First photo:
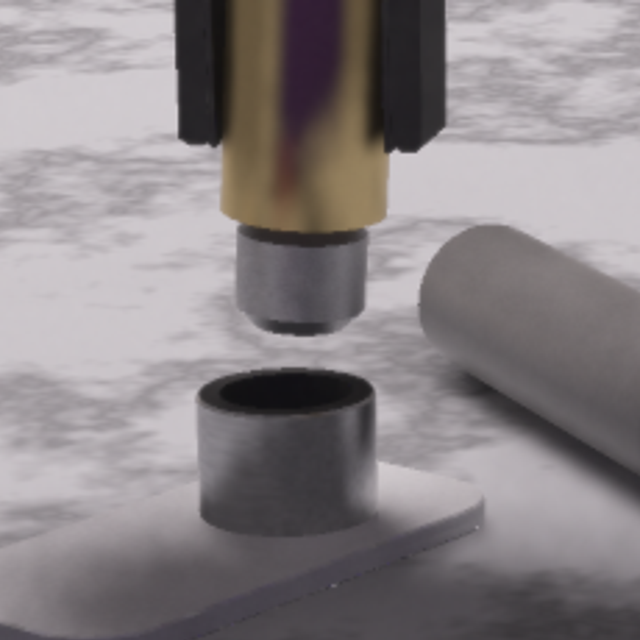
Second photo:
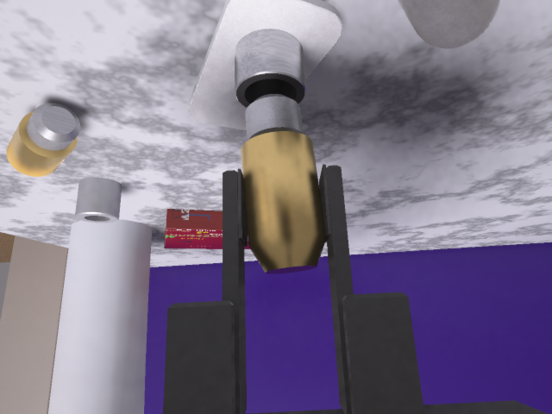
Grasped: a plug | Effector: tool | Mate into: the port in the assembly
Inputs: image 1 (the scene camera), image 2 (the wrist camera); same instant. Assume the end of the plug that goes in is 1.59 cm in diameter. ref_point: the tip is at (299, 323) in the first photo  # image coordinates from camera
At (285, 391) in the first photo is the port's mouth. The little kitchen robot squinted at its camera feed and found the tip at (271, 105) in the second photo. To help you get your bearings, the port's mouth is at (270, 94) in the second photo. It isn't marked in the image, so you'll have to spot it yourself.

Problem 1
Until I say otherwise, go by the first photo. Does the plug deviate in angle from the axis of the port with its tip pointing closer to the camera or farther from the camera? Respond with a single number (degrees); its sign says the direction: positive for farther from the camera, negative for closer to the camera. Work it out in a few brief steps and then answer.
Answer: If it were straight, the plug would be seen about 75° from end-on
It's seen about 74° from end-on
Its rear end leans 75 - 74 = 1° closer to the camera, so its tip points farther from the camera
=> +1

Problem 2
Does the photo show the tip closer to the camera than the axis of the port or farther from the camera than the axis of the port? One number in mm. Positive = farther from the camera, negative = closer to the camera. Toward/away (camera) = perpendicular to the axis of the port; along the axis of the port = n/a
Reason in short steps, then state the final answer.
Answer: The first photo: tip at (299, 323), port at (285, 391)
The second photo: tip at (271, 105), port at (270, 94)
Let g be the gap along the axis, d the offset away from the first photo's camera, and s the offset to the right in the first photo
s ≈ 1.9 mm
In the first photo it looks 8.1 mm out along the axis: 0.96 g + 0.27 d = 8.1
In the second photo it looks 2.9 mm out along the axis: 0.83 g - 0.52 d - 0.17 s = 2.9
Solving: g = 7.0 mm, d = 5.0 mm
=> +5.0

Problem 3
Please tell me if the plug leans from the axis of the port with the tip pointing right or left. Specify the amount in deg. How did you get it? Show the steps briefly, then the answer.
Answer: Tip at (299, 323)
30 mm back along its center line: (308, 78)
If it were straight, that would be at (292, 77)
The difference has a component of 16.2 px right
At about 8.41 px/mm, that's 16.2 / 8.41 = 1.9 mm
Its rear end leans asin(1.9 / 30) = 4° that way, so its tip points left
=> 4 degrees left
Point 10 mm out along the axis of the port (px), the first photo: (283, 310)
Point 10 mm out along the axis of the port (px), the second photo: (271, 123)
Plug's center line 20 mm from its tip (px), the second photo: (279, 168)
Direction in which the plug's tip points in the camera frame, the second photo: [-0.11, -0.95, 0.29]
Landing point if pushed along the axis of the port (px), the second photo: (270, 84)
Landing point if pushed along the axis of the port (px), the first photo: (300, 379)
